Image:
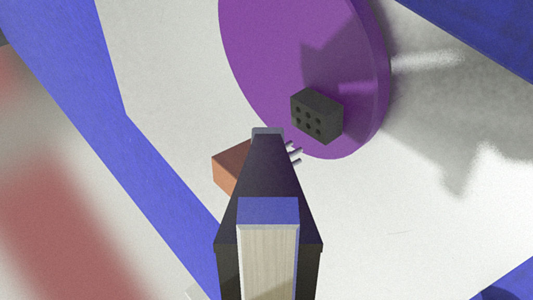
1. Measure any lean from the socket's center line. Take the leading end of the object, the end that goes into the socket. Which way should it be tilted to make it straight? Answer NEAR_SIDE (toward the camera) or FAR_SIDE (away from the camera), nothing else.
NEAR_SIDE
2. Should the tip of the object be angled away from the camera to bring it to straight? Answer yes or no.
no
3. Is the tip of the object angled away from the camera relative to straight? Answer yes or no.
yes
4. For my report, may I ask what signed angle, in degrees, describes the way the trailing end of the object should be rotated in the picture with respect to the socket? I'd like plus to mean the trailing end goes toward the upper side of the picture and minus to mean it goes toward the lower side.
-5°
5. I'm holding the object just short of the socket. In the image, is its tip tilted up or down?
Down
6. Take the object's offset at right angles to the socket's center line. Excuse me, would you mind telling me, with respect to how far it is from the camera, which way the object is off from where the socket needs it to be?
Too far from the camera
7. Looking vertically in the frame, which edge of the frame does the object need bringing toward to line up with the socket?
The top edge
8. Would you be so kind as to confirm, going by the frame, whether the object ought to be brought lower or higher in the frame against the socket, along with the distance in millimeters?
Higher, 5.0 mm
